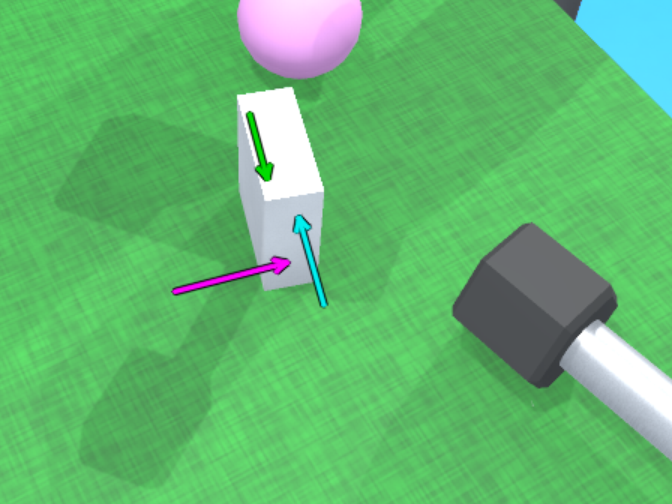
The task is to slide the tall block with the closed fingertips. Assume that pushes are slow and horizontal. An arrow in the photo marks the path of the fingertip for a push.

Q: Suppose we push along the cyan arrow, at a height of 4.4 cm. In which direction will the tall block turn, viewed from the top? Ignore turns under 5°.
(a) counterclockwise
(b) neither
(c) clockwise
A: b
